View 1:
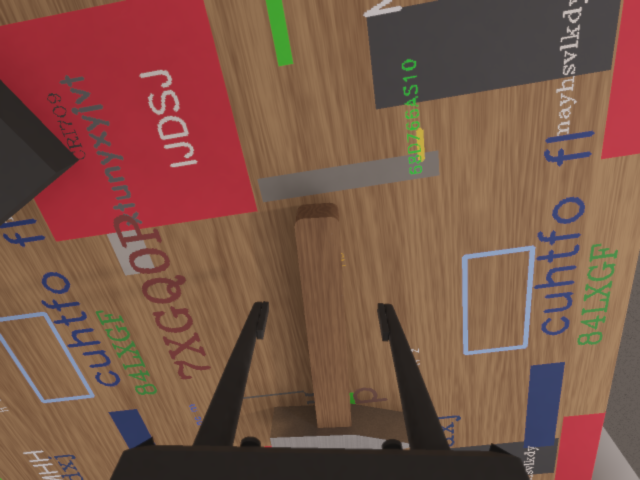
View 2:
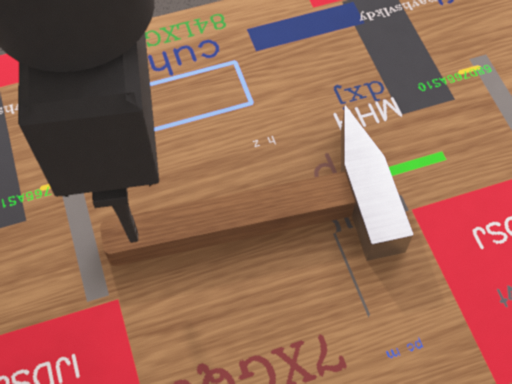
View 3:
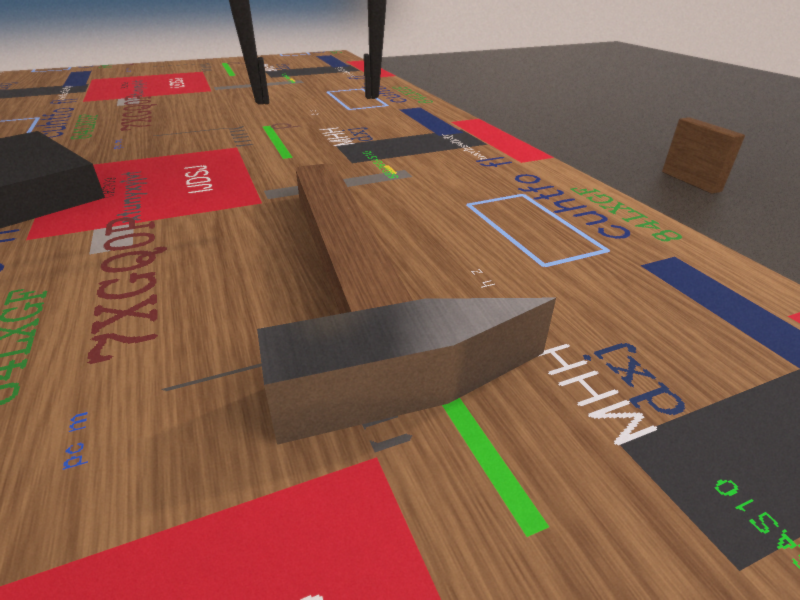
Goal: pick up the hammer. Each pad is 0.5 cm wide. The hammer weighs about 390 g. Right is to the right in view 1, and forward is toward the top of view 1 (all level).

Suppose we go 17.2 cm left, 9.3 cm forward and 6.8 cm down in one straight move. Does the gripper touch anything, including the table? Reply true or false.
true
